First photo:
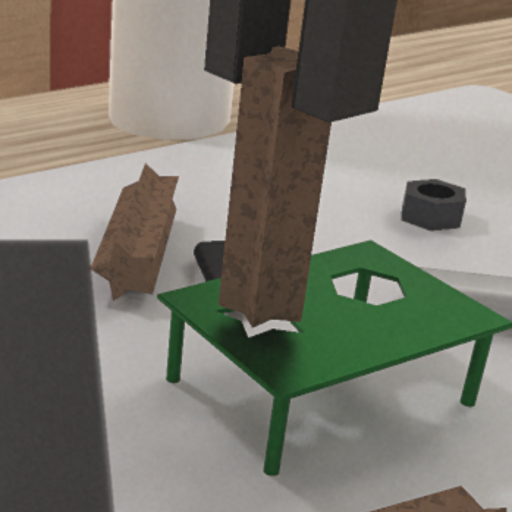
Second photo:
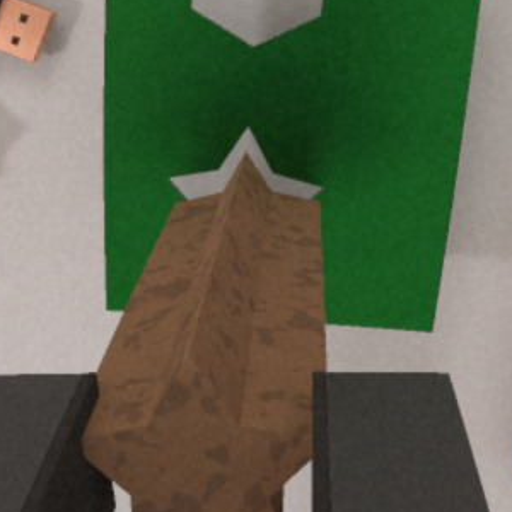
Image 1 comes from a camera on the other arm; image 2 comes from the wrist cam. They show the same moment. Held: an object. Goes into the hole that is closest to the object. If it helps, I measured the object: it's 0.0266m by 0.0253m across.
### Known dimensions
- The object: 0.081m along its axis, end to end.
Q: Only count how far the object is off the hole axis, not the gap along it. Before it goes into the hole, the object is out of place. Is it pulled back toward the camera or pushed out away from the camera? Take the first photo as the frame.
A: Pulled back
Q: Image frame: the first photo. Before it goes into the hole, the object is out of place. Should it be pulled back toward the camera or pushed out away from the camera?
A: Pushed out
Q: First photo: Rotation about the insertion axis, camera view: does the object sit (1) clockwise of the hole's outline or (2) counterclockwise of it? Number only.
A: 2
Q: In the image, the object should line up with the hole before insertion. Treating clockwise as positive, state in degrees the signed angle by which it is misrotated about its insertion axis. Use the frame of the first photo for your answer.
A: -5°
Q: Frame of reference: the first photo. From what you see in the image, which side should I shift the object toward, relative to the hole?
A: The right
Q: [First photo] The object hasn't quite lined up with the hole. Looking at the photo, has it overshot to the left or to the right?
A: It has overshot to the left.
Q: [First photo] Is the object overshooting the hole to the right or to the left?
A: left
